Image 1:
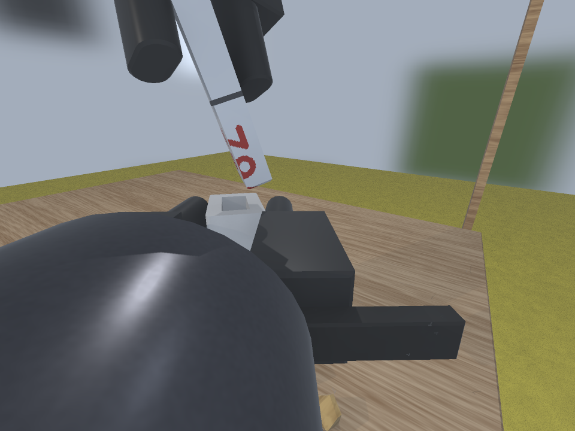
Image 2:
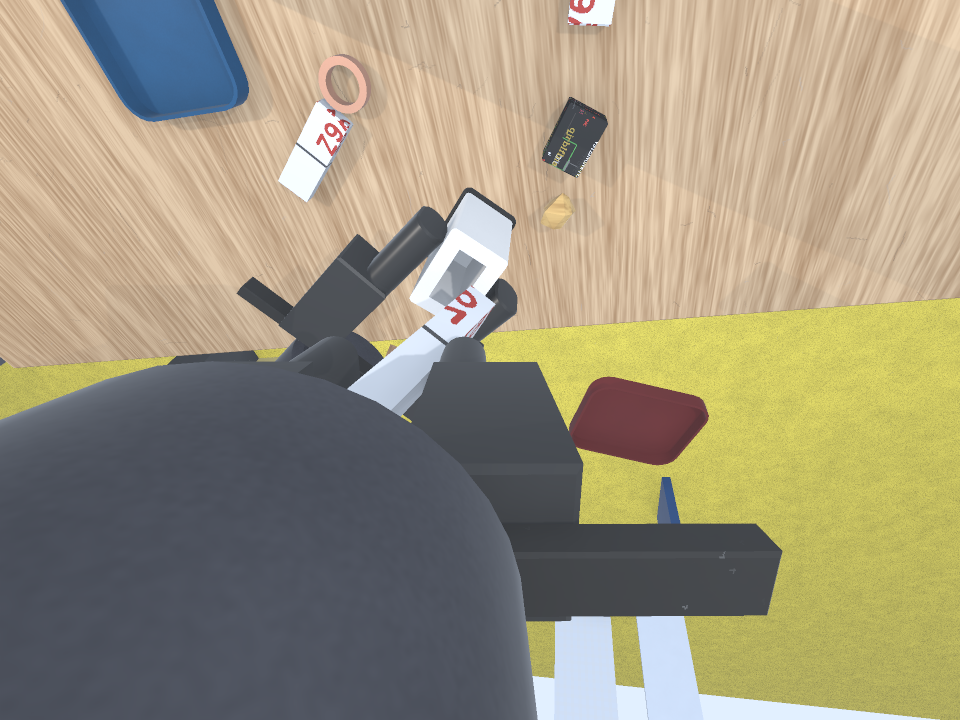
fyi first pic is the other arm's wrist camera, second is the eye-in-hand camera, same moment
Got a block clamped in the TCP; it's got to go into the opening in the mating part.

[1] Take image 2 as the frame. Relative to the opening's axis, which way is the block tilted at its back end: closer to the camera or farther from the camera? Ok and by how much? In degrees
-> 1° closer

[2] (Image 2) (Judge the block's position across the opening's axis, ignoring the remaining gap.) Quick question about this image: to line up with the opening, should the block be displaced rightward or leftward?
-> It should be displaced leftward.

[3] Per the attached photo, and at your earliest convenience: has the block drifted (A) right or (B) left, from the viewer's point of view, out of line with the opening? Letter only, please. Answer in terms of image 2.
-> A

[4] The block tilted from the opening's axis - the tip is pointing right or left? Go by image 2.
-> right

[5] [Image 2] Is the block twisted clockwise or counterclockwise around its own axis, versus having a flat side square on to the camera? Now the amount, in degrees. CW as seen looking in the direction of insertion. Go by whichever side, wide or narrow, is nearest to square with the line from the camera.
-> 11° counterclockwise

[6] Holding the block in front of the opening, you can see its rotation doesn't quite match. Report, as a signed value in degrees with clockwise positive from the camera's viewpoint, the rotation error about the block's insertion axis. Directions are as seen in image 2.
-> -4 degrees

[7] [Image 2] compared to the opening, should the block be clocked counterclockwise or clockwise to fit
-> clockwise

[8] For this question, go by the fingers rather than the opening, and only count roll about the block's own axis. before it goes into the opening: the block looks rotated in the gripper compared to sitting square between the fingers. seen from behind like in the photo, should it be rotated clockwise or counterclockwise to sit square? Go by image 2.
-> counterclockwise

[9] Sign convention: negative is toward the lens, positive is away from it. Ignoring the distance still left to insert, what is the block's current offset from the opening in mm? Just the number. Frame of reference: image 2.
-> 6.1

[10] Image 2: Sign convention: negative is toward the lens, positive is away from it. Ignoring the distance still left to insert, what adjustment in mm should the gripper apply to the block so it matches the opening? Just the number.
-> -6.1

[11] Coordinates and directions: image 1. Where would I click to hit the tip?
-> (255, 178)

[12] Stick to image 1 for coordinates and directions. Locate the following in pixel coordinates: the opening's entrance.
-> (234, 202)

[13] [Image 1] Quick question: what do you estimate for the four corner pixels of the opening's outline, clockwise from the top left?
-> (221, 197), (245, 195), (249, 209), (221, 211)

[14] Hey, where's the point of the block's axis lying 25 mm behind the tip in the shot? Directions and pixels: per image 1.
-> (234, 123)

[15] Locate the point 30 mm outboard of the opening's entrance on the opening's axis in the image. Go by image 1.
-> (230, 135)

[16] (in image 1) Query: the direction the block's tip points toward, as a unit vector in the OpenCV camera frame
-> [0.28, 0.84, 0.46]

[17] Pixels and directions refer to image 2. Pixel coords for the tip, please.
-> (470, 316)

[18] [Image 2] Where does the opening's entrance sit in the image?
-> (456, 282)

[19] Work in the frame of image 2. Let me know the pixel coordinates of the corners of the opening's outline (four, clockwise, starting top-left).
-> (459, 249), (486, 266), (454, 311), (428, 296)

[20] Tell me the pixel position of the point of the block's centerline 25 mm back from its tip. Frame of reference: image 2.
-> (437, 347)

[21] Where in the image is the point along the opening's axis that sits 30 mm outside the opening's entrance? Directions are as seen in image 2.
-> (443, 325)

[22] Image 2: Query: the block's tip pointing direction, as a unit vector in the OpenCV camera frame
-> [0.41, -0.50, 0.77]

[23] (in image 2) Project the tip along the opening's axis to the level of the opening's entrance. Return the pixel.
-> (473, 300)

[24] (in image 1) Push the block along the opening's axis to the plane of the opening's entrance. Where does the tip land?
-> (256, 203)

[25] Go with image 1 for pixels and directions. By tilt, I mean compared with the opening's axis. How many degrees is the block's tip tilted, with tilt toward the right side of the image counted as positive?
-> 18°

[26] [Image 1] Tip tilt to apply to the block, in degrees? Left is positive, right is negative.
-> +18°
